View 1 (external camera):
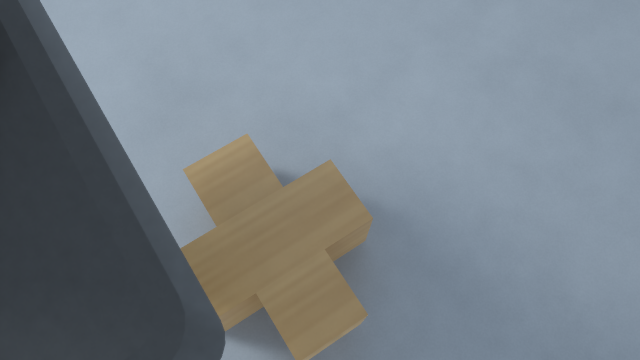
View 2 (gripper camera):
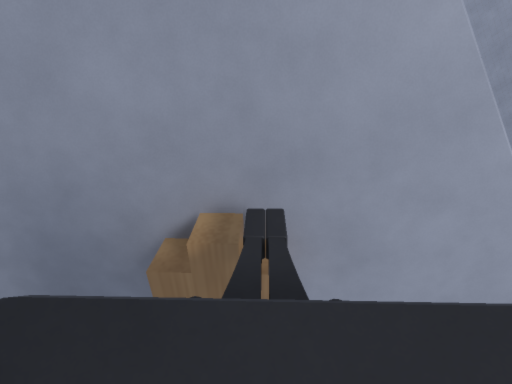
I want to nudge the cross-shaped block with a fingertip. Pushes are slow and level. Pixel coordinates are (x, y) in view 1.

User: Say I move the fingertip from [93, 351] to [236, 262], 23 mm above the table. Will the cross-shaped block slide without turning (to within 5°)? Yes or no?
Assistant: Yes
